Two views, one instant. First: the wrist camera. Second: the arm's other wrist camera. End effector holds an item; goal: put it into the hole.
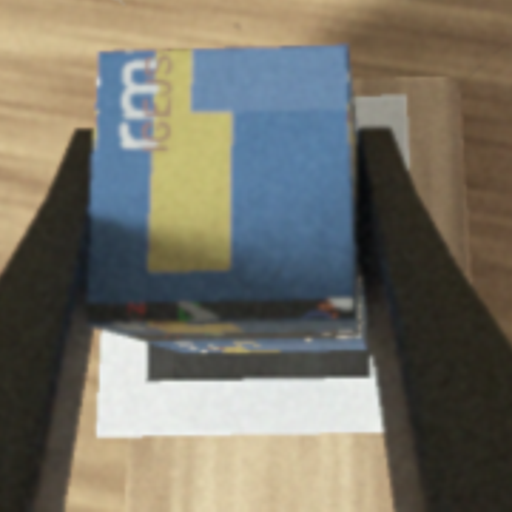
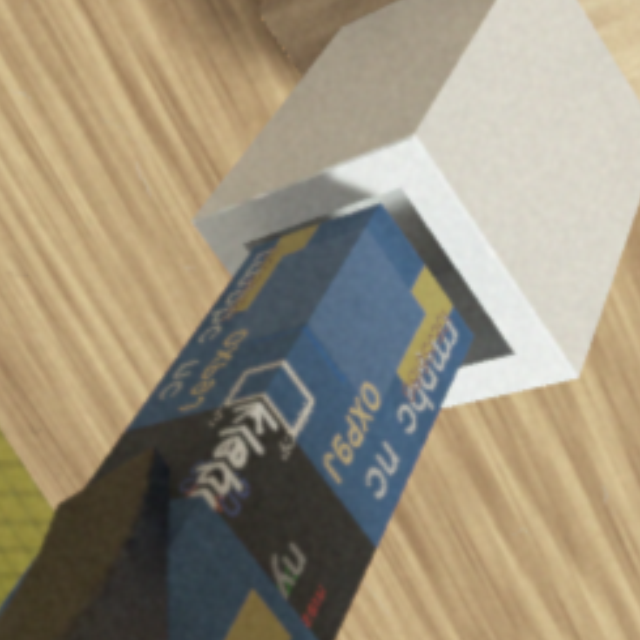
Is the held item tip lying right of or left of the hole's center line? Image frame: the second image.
left
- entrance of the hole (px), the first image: (258, 257)
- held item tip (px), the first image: (275, 253)
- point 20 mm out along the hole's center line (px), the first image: (245, 243)
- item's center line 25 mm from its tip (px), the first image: (260, 233)
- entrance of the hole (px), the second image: (375, 297)
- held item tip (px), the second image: (361, 289)
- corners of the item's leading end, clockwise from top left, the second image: (254, 246), (381, 201), (474, 335), (344, 368)
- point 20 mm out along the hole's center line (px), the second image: (321, 394)
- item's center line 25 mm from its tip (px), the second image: (290, 412)
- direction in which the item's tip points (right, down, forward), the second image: [0.42, -0.52, 0.75]
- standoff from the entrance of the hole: 0.9 mm
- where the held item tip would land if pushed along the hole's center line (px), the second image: (364, 285)
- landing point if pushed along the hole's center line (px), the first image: (275, 254)
